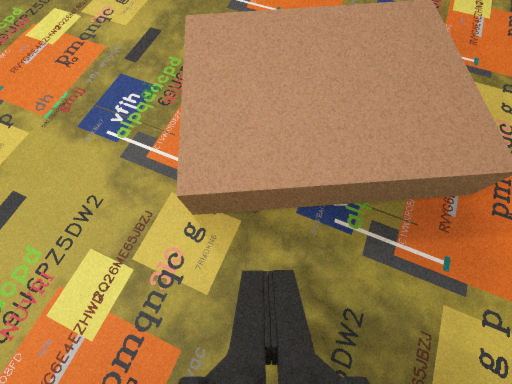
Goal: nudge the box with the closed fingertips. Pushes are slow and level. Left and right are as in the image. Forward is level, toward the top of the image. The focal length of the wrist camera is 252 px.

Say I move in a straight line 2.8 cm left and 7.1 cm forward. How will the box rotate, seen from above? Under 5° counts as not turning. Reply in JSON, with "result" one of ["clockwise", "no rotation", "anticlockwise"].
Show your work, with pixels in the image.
The push goes from [267, 278] to [215, 143].
In the image, it goes mostly up.
The center of mass is at [320, 99]. Projected to the push's height, it's at [323, 88].
The push's line passes left of the center of mass.
Pushing up, left of the center of mass, turns it clockwise.
Answer: {"result": "clockwise"}

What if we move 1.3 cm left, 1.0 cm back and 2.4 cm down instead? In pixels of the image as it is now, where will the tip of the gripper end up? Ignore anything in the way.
[242, 300]

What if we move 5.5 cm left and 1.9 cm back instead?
[137, 327]

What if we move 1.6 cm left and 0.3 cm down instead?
[232, 279]
